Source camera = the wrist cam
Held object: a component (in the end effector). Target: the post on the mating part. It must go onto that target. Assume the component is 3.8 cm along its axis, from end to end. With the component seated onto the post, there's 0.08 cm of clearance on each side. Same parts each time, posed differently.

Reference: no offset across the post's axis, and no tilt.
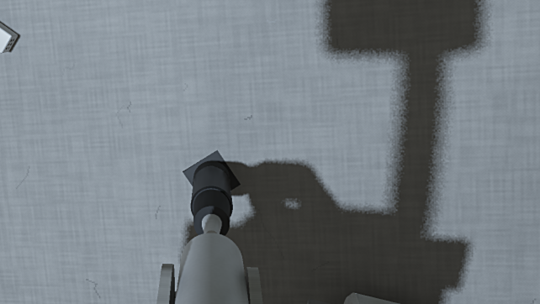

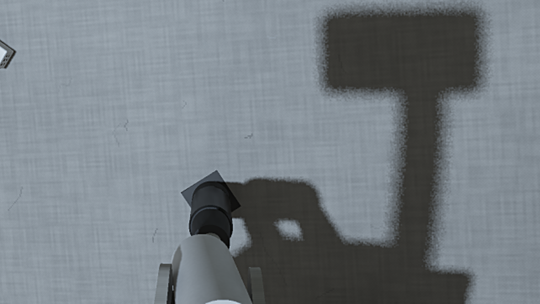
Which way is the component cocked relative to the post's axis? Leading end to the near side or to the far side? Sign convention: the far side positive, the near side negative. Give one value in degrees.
-0.5
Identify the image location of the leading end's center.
(201, 264)
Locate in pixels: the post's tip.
(210, 256)
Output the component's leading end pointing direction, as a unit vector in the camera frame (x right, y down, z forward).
[-0.02, -0.02, 1.00]

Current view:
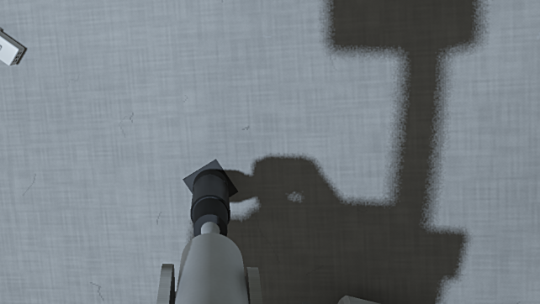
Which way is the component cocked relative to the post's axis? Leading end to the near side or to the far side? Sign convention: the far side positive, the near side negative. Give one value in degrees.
0.0
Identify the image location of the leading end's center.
(211, 262)
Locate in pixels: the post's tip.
(210, 243)
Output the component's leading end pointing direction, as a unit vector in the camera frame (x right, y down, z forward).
[0.10, -0.07, 0.99]

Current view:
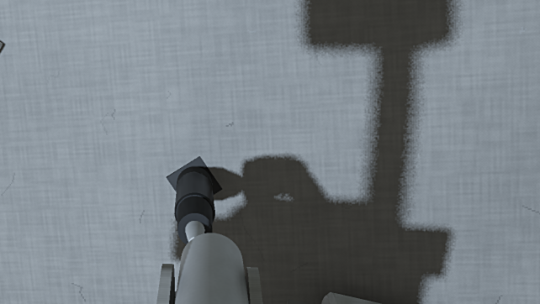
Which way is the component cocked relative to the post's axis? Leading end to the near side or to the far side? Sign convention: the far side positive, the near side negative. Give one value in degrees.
0.5
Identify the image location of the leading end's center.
(211, 262)
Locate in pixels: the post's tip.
(195, 243)
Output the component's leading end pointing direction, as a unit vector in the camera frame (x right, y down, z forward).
[0.10, -0.07, 0.99]
